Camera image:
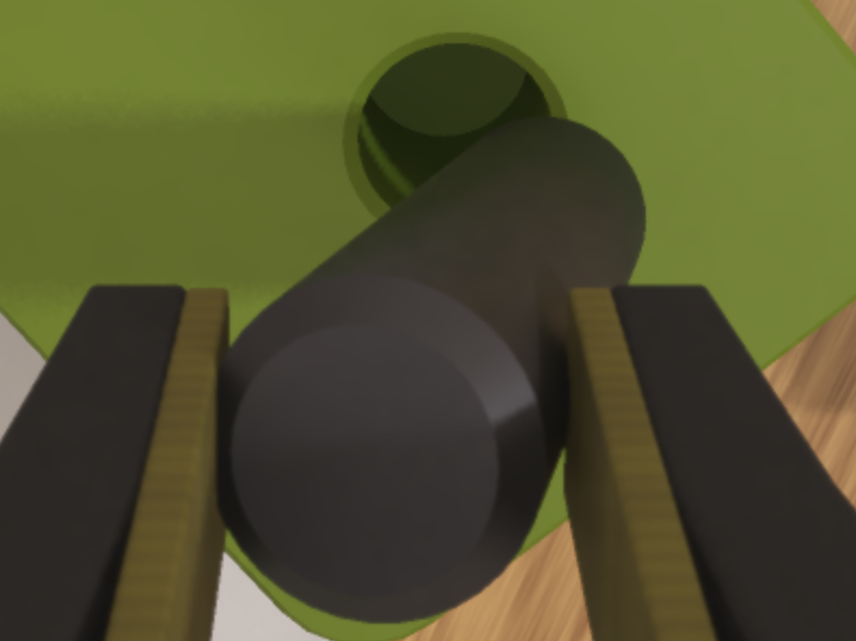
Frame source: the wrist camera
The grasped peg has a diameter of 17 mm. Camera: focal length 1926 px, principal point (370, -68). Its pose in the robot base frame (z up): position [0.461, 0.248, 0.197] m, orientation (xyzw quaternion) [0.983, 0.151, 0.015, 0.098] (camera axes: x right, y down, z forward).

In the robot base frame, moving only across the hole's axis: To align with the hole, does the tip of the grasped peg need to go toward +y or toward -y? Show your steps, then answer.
Move to the right ≈ -6.6 mm, along [0.87, 0.49, 0.00]
Move away from the viewer ≈ -5.0 mm, along [0.49, -0.87, 0.00]
y: -6.6 × 0.49 + -5.0 × -0.87 = 1.1 mm
=> +y
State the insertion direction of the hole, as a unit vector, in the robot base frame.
[0.00, 0.00, -1.00]
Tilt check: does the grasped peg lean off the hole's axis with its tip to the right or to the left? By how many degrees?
right, 10°
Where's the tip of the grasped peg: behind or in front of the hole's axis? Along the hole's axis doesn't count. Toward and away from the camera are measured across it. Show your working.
Tip at (547, 212), hole at (456, 142)
Gap along the axis ≈ 8.6 mm
Pushed straight in, it lands at (539, 180)
Its miss has a component of 53.3 px away from the viewer
Scale that way ≈ 10.65 px/mm
Offset = 53.3 / 10.65 = 5.0 mm
=> behind
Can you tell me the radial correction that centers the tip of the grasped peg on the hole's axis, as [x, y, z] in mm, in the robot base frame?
[-8.2, 1.1, 0.0]
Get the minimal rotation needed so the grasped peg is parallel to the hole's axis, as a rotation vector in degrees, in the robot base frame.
[6, 15, 0]
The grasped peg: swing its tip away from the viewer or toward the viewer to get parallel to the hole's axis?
toward
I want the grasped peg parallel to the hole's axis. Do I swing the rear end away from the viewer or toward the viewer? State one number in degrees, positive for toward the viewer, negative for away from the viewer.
-13
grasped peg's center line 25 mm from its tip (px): (507, 266)
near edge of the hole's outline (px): (436, 48)
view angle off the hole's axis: 18°
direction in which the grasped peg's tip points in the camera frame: [0.21, -0.01, 0.98]
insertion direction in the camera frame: [0.00, -0.20, 0.98]
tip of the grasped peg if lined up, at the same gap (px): (461, 173)
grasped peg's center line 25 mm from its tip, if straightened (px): (578, 329)
